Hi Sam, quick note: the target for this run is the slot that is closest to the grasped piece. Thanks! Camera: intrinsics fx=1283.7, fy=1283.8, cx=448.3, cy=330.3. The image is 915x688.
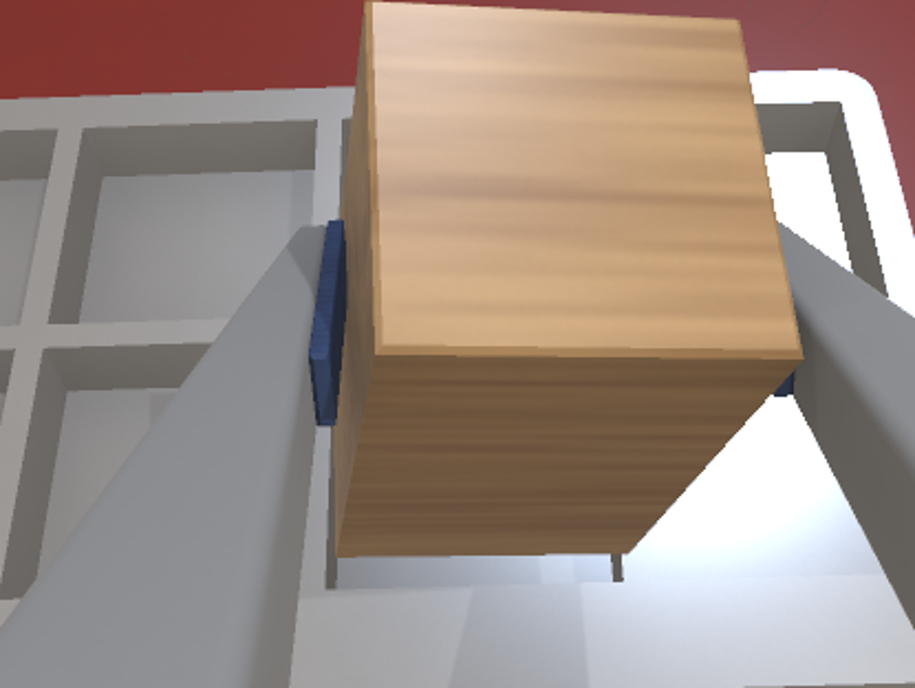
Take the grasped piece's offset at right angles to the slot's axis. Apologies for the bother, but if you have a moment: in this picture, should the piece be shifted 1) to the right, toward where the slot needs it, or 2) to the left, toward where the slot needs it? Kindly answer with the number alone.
2
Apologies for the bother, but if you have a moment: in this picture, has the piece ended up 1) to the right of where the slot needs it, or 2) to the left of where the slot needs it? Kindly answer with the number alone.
1
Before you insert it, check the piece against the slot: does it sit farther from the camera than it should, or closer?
Closer
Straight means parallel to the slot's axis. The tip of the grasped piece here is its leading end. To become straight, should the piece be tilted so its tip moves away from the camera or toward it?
It should be tilted so its tip moves toward the camera.
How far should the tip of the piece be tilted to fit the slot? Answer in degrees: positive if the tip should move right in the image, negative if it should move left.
+9°
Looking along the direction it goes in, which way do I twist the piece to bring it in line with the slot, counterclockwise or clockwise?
Twist it 2° clockwise.
